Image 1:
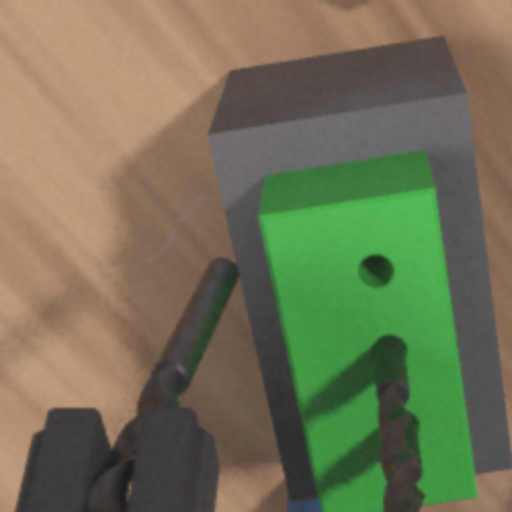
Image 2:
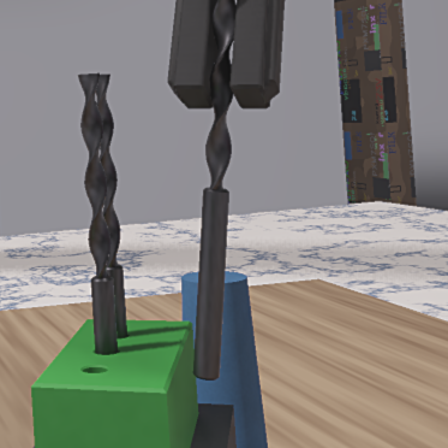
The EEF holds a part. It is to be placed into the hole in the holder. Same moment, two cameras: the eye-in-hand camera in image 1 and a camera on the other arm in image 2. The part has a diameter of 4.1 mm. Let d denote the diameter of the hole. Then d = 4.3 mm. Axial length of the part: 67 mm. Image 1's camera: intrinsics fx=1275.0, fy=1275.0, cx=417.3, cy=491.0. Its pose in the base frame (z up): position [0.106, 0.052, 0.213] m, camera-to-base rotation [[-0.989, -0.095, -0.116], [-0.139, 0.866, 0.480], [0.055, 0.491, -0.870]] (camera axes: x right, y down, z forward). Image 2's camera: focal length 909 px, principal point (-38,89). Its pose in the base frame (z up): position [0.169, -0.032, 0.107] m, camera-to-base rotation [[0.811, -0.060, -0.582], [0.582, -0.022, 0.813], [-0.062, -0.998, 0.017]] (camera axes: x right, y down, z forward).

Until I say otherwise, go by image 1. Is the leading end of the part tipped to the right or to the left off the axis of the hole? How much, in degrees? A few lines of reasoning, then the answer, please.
Leading end at (223,271)
50 mm back along its center line: (120,479)
If it were straight, that would be at (180,461)
The difference has a component of 59.8 px to the left
At about 11.25 px/mm, that's 59.8 / 11.25 = 5.3 mm
Its rear end leans asin(5.3 / 50) = 6° that way, so its leading end points to the right
Final answer: Right, 6 deg
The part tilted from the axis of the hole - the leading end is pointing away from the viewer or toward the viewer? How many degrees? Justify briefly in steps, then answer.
Leading end at (223,271)
50 mm back along its center line: (120,479)
If it were straight, that would be at (180,461)
The difference has a component of 24.6 px away from the viewer
At about 9.7 px/mm, that's 24.6 / 9.7 = 2.5 mm
Its rear end leans asin(2.5 / 50) = 3° that way, so its leading end points toward the viewer
Final answer: Toward, 3 deg
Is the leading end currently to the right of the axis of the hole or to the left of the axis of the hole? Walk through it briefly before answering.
Leading end at (223,271), hole at (375,272)
Gap along the axis ≈ 0.3 mm
Pushed straight in, it lands at (223,270)
Its miss has a component of 151.9 px to the left
Scale that way ≈ 8.06 px/mm
Offset = 151.9 / 8.06 = 18.8 mm
Final answer: Left
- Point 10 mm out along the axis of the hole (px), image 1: (377,301)
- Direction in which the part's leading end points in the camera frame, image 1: [0.06, -0.52, 0.85]
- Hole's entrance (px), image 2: (94,369)
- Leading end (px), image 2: (206,377)
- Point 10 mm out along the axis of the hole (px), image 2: (91,309)
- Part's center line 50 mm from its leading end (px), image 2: (223,64)
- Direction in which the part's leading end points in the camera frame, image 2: [-0.05, 1.00, 0.00]
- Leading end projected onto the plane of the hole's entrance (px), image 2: (206,379)
